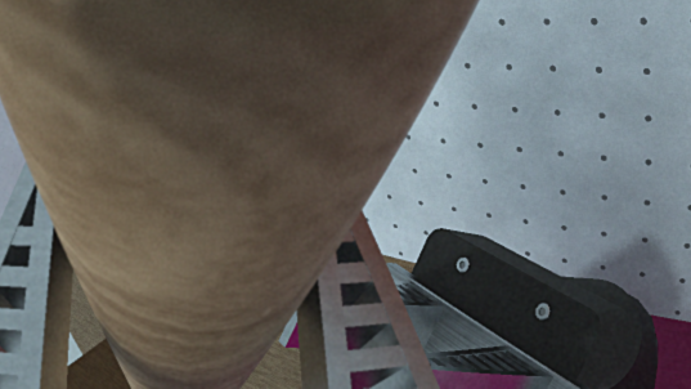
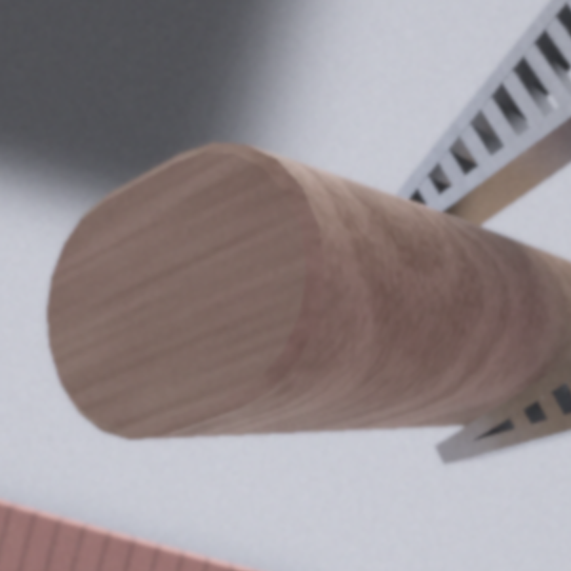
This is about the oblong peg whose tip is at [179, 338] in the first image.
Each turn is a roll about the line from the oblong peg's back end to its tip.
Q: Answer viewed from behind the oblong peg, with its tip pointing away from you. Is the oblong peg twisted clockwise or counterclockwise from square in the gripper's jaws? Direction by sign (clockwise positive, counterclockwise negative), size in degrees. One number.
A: -15
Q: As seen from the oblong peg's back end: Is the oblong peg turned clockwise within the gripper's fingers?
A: no
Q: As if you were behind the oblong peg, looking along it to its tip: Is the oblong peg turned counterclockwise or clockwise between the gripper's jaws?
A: counterclockwise
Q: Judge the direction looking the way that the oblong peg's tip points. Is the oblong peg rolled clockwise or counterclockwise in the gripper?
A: counterclockwise
